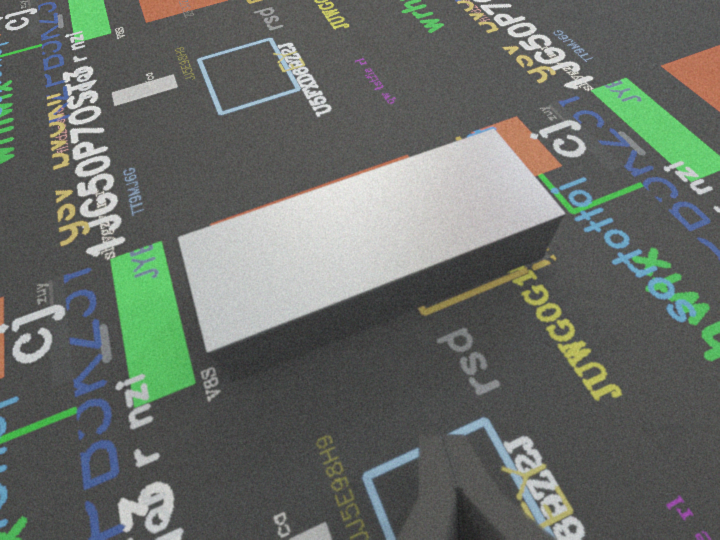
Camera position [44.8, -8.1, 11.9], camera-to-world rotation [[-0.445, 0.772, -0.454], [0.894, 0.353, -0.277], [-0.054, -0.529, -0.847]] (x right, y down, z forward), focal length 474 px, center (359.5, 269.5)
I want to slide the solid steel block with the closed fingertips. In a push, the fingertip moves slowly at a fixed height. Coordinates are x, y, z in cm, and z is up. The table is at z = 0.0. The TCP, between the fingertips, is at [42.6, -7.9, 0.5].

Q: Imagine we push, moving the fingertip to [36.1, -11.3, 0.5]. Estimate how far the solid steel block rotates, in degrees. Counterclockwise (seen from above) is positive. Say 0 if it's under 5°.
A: 37

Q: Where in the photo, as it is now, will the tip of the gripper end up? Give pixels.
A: [413, 210]

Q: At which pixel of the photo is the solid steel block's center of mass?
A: [371, 248]
